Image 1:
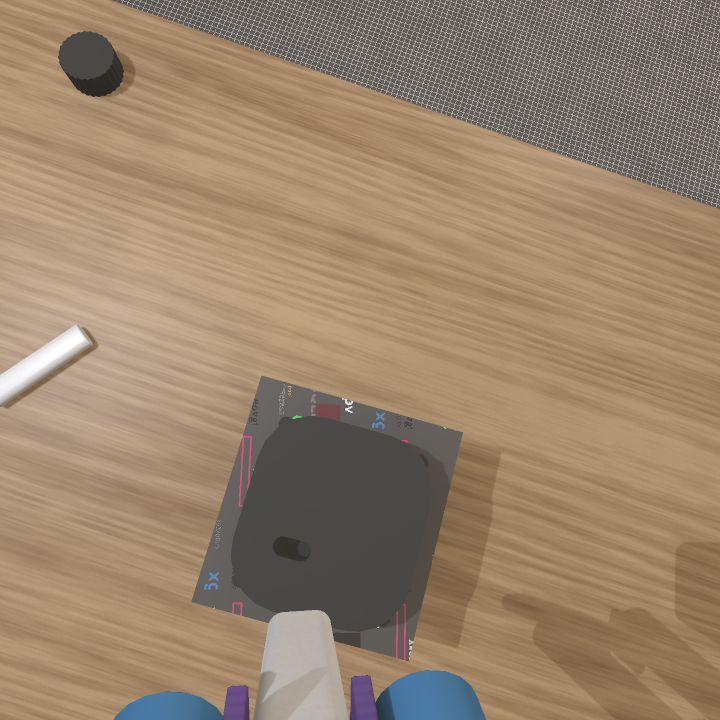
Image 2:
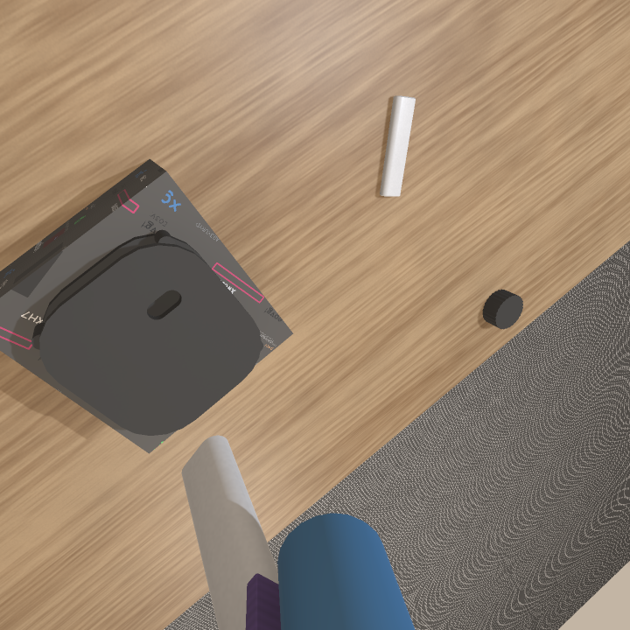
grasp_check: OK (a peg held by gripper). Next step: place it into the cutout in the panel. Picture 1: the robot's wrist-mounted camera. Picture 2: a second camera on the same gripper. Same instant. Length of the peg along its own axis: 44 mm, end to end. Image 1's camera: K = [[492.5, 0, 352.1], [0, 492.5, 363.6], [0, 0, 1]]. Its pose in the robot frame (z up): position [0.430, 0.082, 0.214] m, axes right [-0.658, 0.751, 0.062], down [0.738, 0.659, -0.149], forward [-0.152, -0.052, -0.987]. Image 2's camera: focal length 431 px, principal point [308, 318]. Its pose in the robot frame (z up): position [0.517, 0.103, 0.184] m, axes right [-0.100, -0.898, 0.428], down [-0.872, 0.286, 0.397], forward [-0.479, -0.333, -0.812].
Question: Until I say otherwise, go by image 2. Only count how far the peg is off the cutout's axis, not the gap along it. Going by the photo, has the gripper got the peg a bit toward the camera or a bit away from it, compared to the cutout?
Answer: A bit away from the camera, 3.6 mm.

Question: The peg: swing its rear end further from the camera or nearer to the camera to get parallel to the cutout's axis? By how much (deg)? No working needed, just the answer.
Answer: Nearer, 2.3°

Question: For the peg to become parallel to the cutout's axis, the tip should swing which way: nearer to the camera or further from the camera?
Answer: Further

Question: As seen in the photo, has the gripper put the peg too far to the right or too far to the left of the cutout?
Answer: It has put it too far to the left.

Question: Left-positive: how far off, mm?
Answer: 3.8 mm

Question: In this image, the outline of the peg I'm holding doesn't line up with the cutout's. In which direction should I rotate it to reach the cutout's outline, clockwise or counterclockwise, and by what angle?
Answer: Clockwise, 17.1°.

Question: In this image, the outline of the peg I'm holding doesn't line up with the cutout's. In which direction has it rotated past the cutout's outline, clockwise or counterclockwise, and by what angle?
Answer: Counterclockwise, 17.1°.

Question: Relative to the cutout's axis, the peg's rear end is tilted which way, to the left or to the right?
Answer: Left

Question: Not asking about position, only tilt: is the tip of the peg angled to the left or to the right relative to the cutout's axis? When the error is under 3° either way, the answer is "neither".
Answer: neither

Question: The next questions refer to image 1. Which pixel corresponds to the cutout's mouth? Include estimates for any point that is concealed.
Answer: [291, 548]

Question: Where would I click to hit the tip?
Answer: [299, 626]

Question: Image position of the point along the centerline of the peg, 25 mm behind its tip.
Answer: [300, 696]

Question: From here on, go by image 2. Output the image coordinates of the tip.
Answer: [204, 456]

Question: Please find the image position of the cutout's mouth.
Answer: [164, 305]

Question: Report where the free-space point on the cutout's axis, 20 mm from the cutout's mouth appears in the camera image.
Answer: [176, 332]

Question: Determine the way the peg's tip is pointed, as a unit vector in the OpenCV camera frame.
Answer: [-0.41, -0.44, 0.80]

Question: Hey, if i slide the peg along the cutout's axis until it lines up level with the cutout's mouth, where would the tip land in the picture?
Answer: [156, 319]

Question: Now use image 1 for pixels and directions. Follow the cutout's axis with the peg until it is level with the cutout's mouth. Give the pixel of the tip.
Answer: [309, 546]

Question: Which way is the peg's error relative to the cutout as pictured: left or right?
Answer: Right

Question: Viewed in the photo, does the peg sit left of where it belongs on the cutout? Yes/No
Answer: No
